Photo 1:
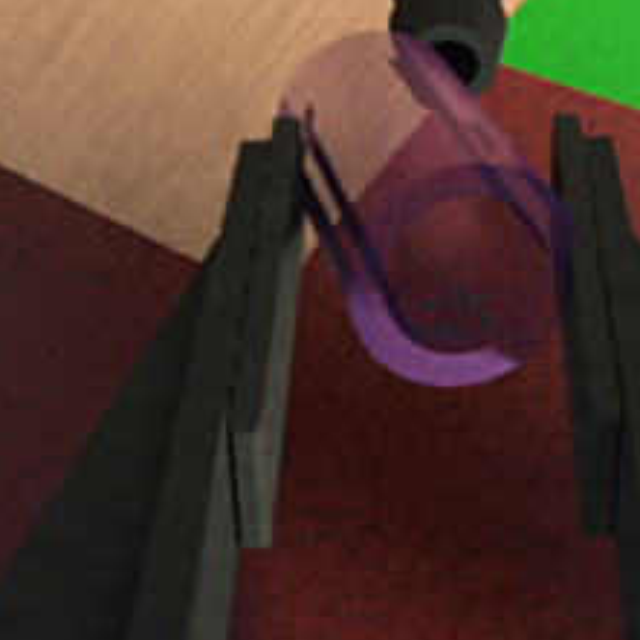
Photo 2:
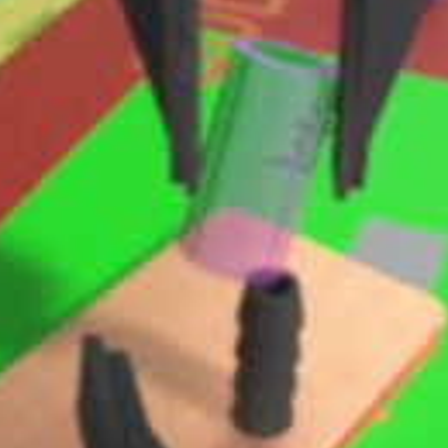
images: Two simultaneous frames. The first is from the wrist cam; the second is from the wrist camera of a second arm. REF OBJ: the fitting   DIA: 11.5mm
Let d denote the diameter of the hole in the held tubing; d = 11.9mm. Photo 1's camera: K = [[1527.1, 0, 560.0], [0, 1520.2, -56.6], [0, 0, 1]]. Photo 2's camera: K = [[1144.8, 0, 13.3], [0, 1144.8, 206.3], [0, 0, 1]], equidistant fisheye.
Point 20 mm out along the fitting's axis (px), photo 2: (279, 179)

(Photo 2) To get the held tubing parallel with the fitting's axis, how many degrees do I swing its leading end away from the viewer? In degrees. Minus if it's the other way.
15

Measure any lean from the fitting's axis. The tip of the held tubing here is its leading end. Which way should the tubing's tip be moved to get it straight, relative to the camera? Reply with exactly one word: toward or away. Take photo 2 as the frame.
away
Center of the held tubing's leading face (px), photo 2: (229, 258)
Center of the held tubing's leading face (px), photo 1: (369, 119)
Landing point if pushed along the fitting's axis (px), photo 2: (227, 289)
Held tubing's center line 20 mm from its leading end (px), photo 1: (423, 204)
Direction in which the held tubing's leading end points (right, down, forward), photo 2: [-0.20, 0.90, 0.39]
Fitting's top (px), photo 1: (449, 65)
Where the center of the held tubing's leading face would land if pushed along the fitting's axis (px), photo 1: (372, 81)

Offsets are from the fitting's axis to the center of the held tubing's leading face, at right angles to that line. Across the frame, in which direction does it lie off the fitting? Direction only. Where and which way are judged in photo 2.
left

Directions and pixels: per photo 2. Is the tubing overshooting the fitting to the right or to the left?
left
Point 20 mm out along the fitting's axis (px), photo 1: (451, 200)

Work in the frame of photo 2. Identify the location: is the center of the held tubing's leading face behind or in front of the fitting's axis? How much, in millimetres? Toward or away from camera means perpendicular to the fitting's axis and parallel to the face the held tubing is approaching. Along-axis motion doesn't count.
2 mm in front

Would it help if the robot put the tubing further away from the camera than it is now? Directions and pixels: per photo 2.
Yes
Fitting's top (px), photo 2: (272, 284)
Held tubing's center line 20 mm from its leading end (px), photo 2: (265, 138)

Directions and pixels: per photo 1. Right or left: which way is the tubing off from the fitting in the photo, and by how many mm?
Left, 7 mm
